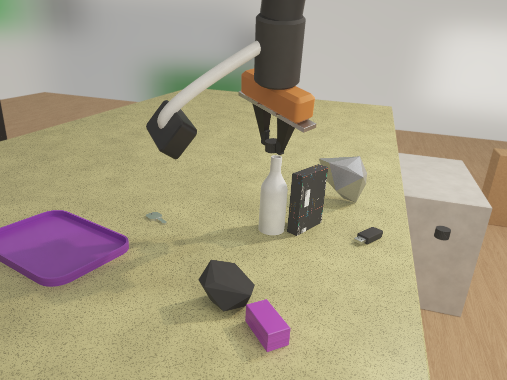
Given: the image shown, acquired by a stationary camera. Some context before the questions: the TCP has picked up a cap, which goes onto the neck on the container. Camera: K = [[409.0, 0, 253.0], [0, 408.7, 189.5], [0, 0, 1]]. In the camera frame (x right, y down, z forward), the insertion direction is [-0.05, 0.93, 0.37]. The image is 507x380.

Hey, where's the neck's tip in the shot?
(276, 156)
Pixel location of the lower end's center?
(272, 150)
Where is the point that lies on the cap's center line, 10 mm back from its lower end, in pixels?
(272, 143)
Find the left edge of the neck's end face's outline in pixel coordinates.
(271, 156)
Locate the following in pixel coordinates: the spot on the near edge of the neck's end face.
(276, 158)
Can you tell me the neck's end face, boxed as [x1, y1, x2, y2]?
[271, 155, 282, 158]
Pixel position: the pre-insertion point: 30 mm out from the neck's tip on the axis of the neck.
(278, 134)
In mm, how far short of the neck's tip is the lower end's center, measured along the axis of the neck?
10 mm
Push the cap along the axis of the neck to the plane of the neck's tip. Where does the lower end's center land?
(272, 157)
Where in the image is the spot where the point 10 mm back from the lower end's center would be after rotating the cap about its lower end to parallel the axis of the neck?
(273, 143)
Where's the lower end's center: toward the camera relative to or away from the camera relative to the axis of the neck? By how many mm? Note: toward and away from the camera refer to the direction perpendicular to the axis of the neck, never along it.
Can't tell exactly from this view: probably between 15 mm toward and 4 mm away. I'd look again from closer, or from another side.
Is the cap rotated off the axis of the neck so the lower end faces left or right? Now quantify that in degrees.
Right, 4 deg
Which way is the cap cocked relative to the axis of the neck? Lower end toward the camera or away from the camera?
Away
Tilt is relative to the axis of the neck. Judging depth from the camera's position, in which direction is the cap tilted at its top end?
Toward the camera's position
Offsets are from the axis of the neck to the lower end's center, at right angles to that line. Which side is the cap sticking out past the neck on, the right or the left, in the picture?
left
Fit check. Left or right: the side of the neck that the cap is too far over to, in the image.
Left
